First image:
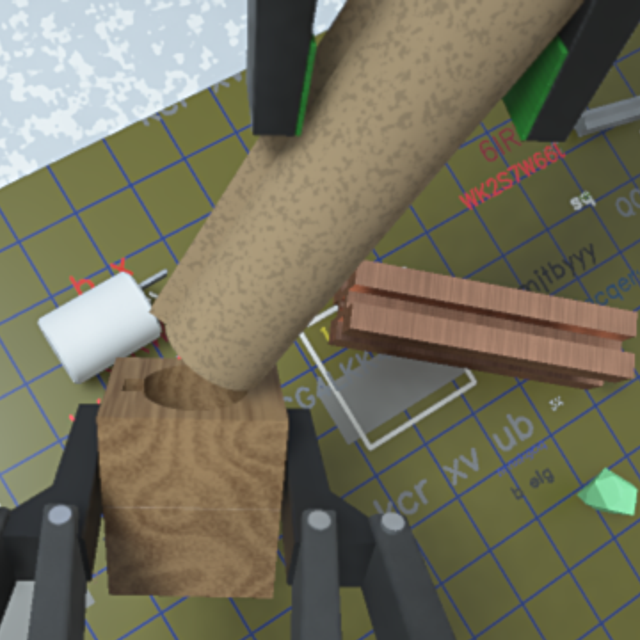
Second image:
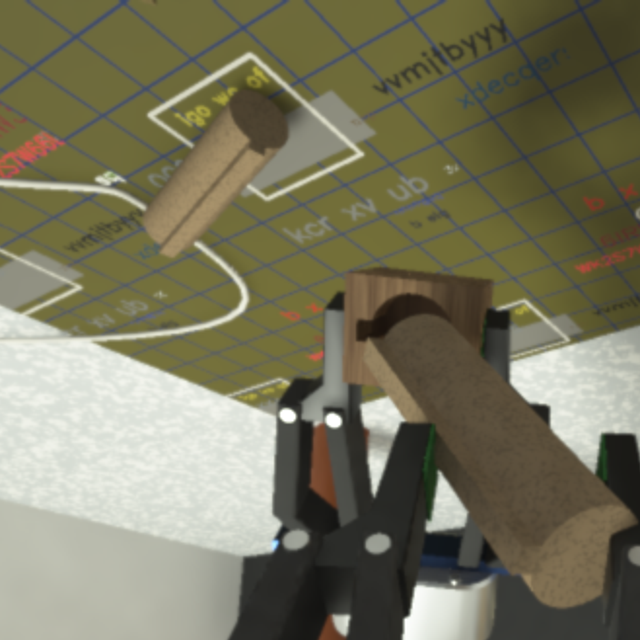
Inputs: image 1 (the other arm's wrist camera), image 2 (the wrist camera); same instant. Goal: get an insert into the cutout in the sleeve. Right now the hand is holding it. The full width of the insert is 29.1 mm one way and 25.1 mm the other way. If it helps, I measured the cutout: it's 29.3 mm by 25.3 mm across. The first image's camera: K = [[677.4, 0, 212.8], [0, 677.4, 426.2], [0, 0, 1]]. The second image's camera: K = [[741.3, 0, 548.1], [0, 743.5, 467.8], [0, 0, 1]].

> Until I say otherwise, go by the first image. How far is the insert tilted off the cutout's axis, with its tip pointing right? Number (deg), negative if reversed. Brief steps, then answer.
Tip at x=215, y=347
50 mm back along its center line: x=360, y=154
If it were straight, that would be at x=222, y=96
The difference has a component of 134.4 px right
At about 5.5 px/mm, that's 134.4 / 5.5 = 24.4 mm
Its tail end leans asin(24.4 / 50) = 29° that way, so its tip points left
Final answer: -29
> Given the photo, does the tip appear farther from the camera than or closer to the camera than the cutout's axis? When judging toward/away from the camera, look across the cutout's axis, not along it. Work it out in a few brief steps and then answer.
Tip at x=215, y=347, cutout at x=194, y=386
Gap along the axis ≈ 11.4 mm
Pushed straight in, it lands at x=214, y=393
Its miss has a component of 6.9 px closer to the camera
Scale that way ≈ 1.86 px/mm
Offset = 6.9 / 1.86 = 3.7 mm
Final answer: closer
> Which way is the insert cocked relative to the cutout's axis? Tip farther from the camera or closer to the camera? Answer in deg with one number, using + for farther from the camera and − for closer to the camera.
16
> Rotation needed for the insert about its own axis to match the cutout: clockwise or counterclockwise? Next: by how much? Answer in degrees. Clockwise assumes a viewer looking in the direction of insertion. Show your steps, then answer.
Across its tip, its midline runs from x=160, y=310 to x=269, y=382
Matched to the cutout, that would run from x=158, y=316 to x=270, y=376
So it's rolled about 10° clockwise
Final answer: counterclockwise, 10°
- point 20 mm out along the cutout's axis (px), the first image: x=195, y=303
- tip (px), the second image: x=420, y=355
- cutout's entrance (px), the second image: x=411, y=336
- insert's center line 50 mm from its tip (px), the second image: x=492, y=443
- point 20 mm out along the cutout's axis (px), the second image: x=399, y=345
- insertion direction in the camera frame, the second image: [-0.01, -0.29, 0.96]
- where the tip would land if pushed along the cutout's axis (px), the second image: x=426, y=350
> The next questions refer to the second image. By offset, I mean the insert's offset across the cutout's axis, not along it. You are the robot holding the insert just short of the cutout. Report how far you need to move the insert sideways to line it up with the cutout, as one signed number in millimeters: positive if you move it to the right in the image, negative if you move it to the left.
-4.2 mm
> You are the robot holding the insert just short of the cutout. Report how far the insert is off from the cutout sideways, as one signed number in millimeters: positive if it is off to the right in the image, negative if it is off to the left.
+4.2 mm
